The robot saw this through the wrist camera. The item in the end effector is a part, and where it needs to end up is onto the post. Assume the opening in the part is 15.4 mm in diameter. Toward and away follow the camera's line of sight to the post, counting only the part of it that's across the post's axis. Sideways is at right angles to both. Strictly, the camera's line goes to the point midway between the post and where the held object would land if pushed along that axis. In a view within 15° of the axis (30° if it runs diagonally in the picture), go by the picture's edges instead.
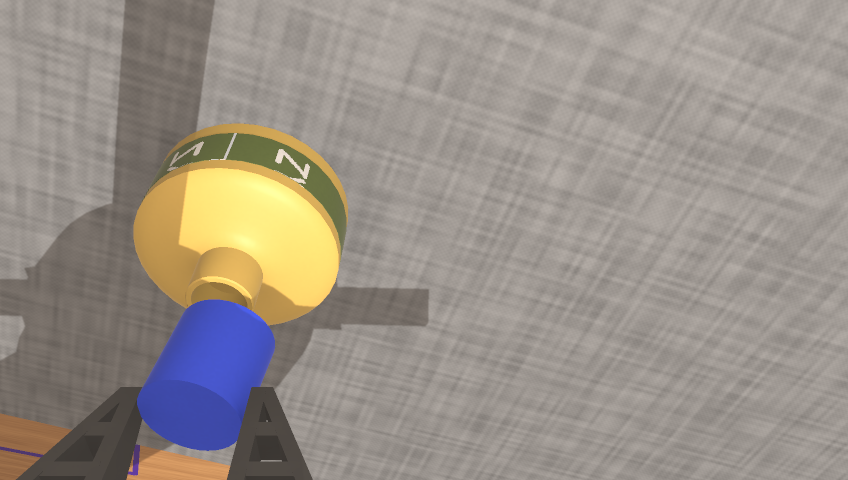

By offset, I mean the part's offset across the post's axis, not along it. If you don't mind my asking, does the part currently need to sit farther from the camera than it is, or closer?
closer
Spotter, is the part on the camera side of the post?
No
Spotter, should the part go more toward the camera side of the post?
Yes
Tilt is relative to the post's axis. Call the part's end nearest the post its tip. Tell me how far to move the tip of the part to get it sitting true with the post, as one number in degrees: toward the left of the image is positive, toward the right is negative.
6°
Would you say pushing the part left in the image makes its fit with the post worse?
No
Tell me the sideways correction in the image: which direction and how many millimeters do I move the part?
Left, 4 mm
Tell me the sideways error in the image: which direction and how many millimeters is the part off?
Right, 4 mm
